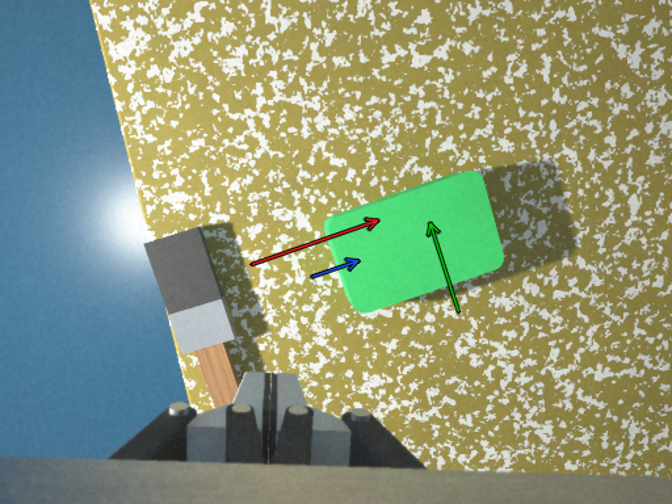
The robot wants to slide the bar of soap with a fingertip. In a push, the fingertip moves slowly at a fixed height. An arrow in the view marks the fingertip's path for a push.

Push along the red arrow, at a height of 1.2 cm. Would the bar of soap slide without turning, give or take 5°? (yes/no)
no
